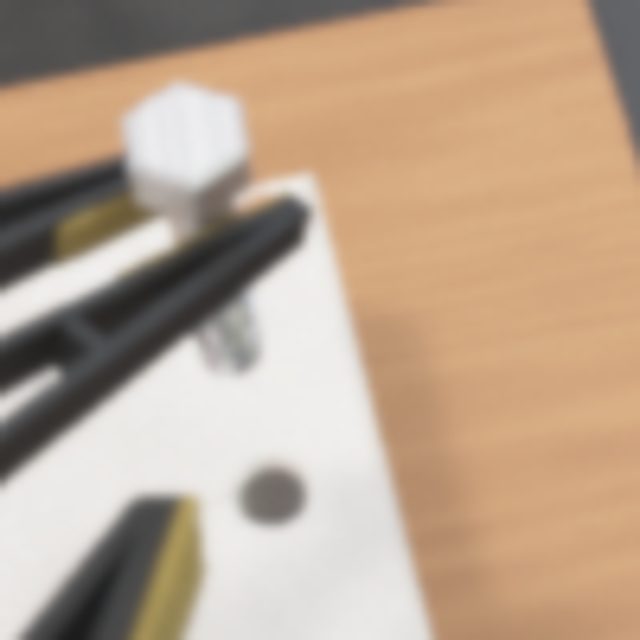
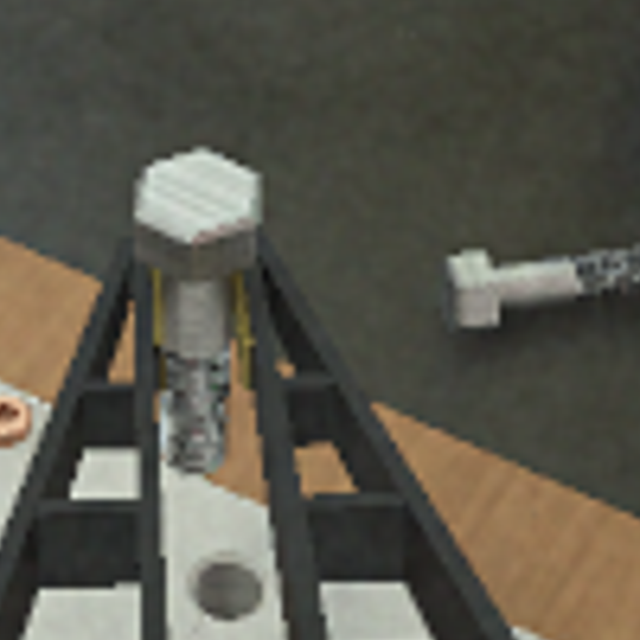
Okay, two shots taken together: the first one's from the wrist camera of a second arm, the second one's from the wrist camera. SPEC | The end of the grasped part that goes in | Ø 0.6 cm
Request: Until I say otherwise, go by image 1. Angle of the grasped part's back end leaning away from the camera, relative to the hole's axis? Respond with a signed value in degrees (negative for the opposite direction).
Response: 0
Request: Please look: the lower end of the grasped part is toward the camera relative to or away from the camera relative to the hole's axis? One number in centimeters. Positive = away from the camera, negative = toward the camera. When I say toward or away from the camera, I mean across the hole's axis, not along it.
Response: +0.35
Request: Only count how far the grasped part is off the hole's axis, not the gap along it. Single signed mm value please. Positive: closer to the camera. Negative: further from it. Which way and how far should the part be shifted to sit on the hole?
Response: 3.5
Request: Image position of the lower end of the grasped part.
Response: [230, 351]
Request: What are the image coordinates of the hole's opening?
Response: [272, 493]
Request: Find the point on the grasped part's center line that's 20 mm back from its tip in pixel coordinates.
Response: [203, 220]
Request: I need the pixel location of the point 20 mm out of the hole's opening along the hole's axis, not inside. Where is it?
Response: [248, 378]
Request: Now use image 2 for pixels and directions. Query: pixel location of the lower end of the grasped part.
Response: [194, 453]
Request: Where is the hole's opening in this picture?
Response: [228, 586]
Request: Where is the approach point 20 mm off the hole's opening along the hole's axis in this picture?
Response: [234, 457]
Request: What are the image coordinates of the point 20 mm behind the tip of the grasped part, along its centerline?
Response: [196, 299]
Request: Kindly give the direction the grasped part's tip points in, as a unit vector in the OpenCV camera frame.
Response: [0.02, 0.70, 0.71]
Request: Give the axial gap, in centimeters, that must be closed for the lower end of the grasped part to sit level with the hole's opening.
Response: 1.93 cm
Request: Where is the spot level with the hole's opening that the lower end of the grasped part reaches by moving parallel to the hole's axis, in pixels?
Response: [191, 577]
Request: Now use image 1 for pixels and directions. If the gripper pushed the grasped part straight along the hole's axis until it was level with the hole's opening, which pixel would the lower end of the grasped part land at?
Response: [254, 463]
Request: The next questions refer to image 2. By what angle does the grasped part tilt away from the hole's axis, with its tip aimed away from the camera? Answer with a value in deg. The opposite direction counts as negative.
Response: 0
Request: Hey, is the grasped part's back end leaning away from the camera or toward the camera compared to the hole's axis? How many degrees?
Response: 0°
